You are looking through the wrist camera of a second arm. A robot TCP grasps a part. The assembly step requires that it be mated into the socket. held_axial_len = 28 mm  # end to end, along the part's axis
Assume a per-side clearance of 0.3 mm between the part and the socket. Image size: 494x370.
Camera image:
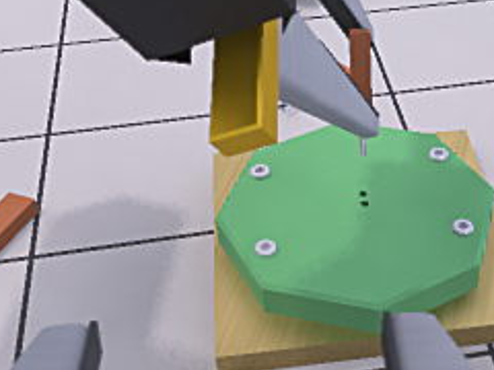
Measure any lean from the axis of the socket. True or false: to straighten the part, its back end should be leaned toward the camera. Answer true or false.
true

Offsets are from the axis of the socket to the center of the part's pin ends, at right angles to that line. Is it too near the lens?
Yes

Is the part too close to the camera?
Yes.
